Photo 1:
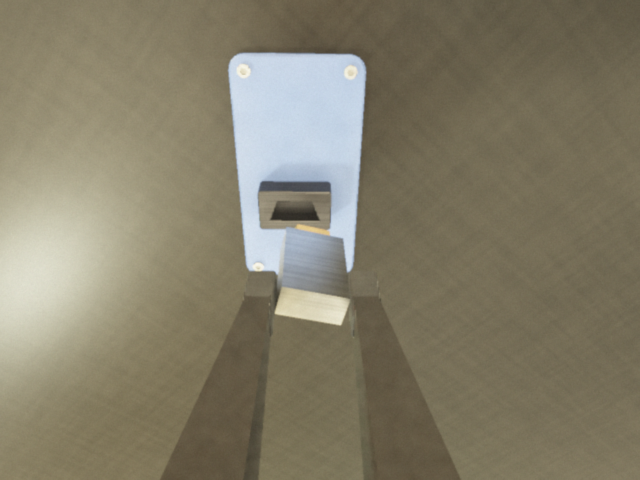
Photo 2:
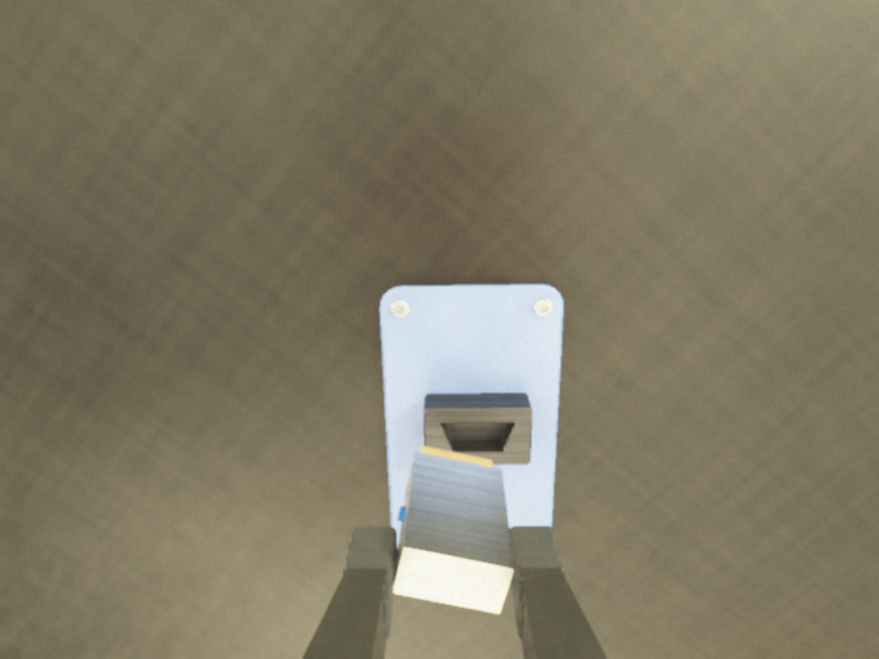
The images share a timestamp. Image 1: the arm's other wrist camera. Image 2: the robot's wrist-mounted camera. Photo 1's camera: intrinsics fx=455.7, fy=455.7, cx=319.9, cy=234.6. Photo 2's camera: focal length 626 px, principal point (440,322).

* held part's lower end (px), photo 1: (311,235)
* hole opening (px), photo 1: (294,211)
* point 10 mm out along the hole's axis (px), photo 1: (293,225)
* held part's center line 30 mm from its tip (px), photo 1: (312,286)
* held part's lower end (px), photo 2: (453,464)
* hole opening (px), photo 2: (477,437)
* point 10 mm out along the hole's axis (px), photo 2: (479,458)
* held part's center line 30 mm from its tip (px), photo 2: (452,547)
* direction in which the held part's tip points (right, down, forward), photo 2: [0.02, -0.34, 0.94]
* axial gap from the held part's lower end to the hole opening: 14.8 mm
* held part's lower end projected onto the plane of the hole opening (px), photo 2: (453,433)
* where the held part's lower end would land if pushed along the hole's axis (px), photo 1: (311,214)

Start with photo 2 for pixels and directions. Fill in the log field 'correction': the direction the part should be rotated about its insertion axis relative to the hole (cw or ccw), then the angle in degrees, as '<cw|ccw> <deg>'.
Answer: ccw 13.6

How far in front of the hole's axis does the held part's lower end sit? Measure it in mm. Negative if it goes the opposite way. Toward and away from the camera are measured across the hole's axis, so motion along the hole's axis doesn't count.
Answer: 1.6

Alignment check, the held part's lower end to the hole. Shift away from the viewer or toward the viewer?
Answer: away

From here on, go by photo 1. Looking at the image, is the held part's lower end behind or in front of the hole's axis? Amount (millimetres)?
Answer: behind, 1.1 mm

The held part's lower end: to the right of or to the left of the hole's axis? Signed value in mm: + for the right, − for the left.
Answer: 6.7

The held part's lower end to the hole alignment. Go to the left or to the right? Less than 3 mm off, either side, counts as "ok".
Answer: left
